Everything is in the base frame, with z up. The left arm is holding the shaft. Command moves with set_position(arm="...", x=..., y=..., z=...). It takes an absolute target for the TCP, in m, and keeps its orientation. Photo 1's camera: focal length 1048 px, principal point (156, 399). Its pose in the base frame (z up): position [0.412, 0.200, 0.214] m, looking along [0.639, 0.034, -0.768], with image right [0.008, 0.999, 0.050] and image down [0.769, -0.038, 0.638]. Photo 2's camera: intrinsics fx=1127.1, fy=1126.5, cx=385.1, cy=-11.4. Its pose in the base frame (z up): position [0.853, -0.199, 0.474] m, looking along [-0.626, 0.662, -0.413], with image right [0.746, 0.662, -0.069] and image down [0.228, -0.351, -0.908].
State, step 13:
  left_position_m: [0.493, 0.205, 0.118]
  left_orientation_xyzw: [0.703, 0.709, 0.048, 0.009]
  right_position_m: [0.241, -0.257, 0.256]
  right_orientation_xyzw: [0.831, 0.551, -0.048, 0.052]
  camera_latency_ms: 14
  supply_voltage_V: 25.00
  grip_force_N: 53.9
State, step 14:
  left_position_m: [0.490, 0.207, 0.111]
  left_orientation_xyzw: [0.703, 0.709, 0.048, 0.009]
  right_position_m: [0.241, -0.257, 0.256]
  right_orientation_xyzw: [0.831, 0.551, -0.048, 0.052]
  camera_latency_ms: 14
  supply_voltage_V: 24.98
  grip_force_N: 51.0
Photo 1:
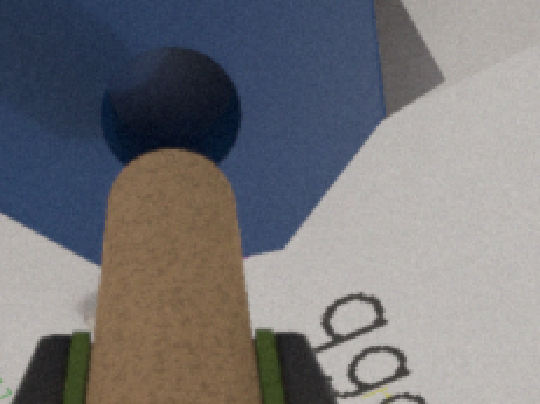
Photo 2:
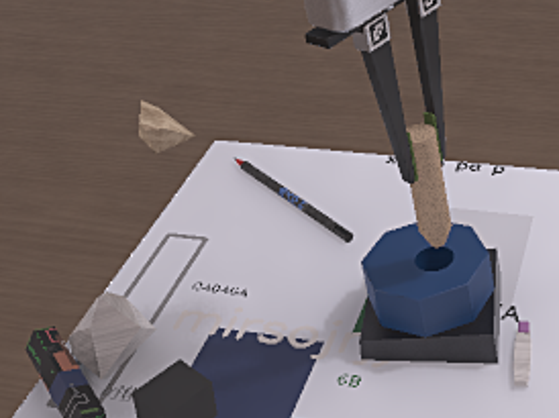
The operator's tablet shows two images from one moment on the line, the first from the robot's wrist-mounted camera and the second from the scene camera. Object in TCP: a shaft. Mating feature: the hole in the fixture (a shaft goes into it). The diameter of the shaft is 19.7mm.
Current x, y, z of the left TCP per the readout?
[0.490, 0.207, 0.111]
